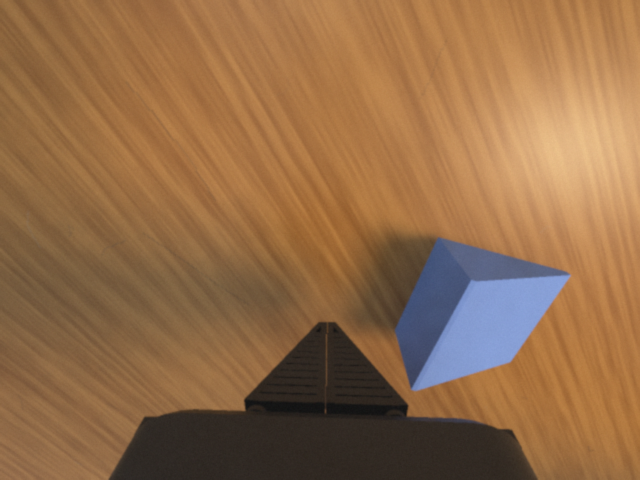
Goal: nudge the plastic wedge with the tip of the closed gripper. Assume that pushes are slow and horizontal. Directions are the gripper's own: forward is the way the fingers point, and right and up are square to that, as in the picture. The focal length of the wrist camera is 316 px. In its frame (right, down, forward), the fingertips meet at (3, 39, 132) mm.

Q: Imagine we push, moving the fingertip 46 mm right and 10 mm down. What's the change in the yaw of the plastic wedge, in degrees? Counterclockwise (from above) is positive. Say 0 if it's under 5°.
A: 22

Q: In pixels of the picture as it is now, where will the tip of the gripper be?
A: (434, 355)

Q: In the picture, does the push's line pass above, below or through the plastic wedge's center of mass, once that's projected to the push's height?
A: Below it
